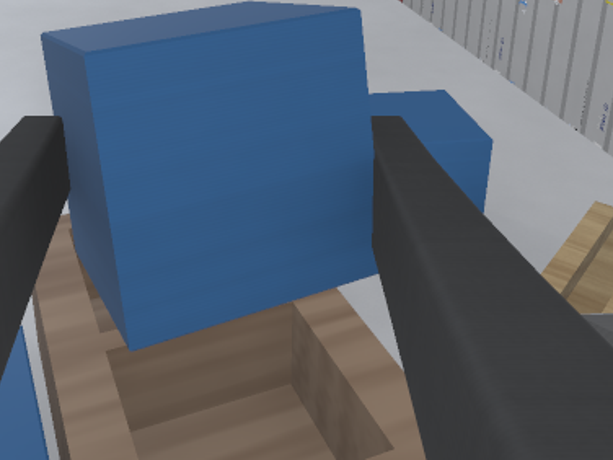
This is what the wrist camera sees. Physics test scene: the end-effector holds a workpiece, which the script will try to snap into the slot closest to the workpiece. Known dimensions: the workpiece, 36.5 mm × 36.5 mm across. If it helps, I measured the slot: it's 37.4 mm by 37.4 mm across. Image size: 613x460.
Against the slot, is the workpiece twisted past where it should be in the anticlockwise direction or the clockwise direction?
anticlockwise
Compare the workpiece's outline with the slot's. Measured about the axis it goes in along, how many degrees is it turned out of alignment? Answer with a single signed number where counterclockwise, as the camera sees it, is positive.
+2 degrees
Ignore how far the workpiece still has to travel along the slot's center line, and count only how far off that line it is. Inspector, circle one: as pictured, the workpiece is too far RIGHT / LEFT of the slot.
Left
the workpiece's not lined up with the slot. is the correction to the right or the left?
to the right
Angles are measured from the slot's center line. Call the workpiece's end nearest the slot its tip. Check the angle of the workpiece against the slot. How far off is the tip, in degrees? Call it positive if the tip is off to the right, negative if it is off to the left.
+6°
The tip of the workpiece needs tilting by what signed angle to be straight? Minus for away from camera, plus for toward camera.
-12°
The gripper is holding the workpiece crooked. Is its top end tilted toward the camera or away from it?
away
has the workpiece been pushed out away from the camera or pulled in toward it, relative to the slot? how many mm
pulled in toward the camera, 2 mm
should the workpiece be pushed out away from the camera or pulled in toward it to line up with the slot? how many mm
pushed out away from the camera, 2 mm
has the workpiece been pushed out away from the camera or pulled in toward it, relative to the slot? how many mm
pulled in toward the camera, 2 mm
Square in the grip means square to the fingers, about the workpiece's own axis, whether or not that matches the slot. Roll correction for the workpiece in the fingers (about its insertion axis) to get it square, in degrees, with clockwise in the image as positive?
22°
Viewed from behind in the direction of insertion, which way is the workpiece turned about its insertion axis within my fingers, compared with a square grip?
Anticlockwise
